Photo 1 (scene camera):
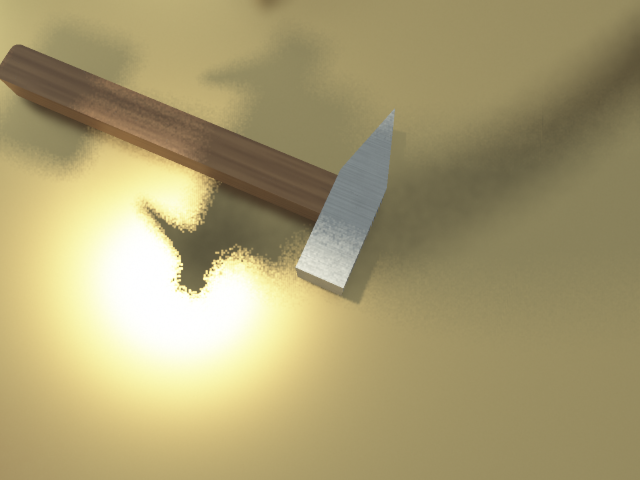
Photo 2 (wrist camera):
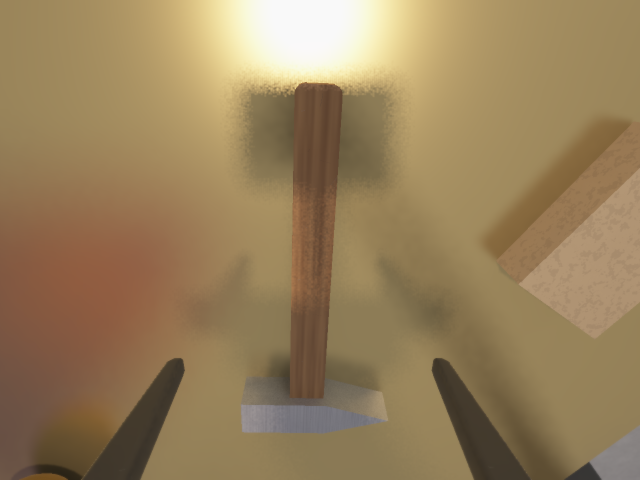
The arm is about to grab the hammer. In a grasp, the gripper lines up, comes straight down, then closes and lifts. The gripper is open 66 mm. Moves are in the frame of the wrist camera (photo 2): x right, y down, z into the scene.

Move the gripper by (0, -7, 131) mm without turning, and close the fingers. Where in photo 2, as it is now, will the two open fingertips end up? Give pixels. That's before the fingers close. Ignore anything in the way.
(260, 283) and (369, 283)

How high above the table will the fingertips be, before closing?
8 mm

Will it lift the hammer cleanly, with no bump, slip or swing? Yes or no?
No

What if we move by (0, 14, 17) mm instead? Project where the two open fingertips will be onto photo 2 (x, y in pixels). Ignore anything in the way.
(203, 392) and (416, 391)

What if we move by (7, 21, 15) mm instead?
(224, 417) and (442, 416)

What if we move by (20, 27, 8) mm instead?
(263, 451) and (492, 449)

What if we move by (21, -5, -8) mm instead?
(258, 355) and (527, 355)

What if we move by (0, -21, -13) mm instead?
(164, 294) and (448, 295)

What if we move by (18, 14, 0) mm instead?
(251, 419) and (498, 418)

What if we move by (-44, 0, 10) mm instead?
(44, 354) and (272, 354)

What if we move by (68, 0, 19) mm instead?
(422, 345) and (628, 345)
